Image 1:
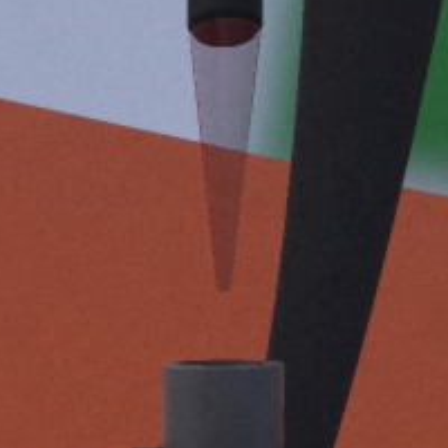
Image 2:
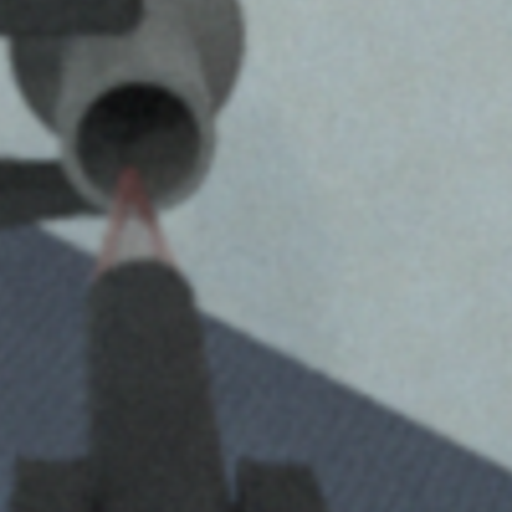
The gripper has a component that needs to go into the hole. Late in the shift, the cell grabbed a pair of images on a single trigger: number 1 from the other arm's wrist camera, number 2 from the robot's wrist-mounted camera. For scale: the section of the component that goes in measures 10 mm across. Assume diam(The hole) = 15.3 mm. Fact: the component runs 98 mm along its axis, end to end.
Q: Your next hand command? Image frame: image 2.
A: It's lined up and straight, so guide it straight in.
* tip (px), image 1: (223, 290)
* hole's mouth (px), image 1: (223, 362)
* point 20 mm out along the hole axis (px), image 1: (223, 227)
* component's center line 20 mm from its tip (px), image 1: (224, 147)
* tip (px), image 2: (128, 176)
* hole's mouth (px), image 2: (137, 143)
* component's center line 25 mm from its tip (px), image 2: (136, 263)
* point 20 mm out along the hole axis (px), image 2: (144, 204)
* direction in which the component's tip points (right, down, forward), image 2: [-0.02, -0.52, 0.86]
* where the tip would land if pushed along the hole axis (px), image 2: (125, 144)
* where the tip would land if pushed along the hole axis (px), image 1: (223, 363)
